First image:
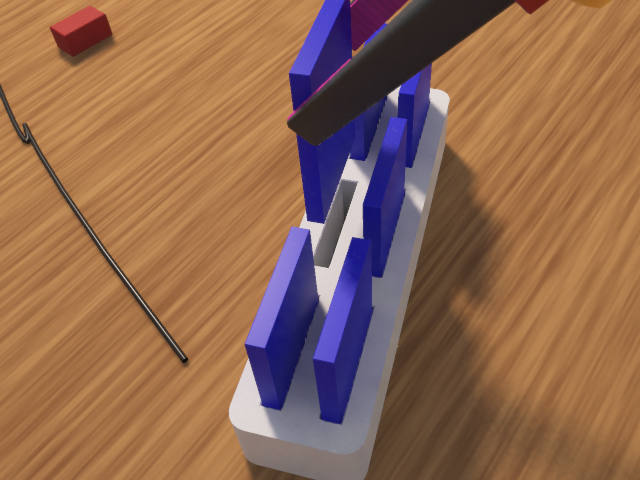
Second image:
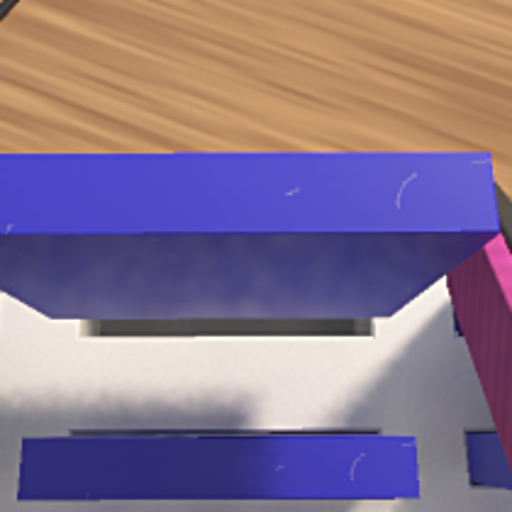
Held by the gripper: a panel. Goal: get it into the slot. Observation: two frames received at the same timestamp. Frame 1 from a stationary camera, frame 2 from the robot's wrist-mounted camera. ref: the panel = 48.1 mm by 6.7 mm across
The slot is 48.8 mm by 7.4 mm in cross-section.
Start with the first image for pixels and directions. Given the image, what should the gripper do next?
It's lined up and straight, so slide it straight in.
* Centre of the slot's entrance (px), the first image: (335, 221)
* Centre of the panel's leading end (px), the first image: (332, 177)
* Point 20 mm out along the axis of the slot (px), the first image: (333, 188)
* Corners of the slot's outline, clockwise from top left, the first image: (341, 179), (357, 182), (328, 267), (311, 264)
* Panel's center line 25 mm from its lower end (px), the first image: (328, 129)
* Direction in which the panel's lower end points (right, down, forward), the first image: [0.06, 0.64, 0.77]
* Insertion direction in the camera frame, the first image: [0.06, 0.64, 0.77]
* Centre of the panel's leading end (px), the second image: (220, 293)
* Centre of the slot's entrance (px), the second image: (225, 312)
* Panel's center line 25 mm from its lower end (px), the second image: (216, 268)
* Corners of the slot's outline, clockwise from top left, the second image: (81, 289), (369, 288), (372, 336), (77, 337)
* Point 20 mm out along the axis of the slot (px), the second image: (223, 298)
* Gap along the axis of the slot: 26.4 mm
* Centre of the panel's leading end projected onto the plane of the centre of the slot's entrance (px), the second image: (224, 313)
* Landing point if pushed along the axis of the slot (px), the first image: (335, 221)
